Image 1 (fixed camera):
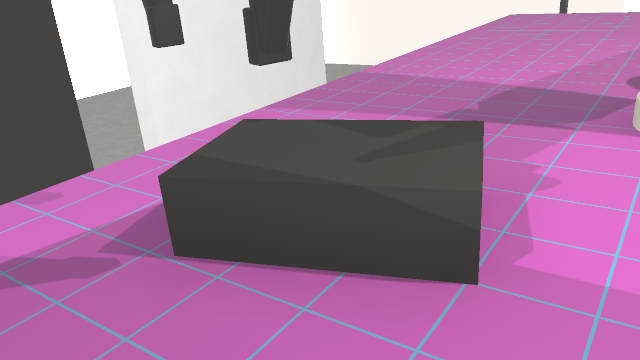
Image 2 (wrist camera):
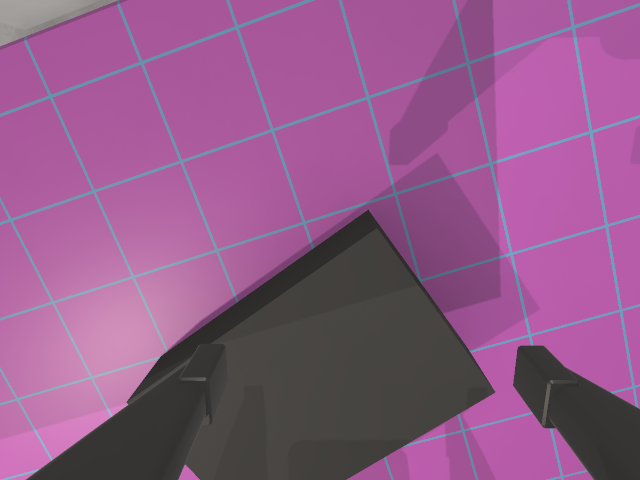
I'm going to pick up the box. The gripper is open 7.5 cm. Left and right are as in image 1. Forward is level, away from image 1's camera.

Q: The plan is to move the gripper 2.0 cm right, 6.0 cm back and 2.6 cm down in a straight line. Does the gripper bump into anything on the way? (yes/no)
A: no
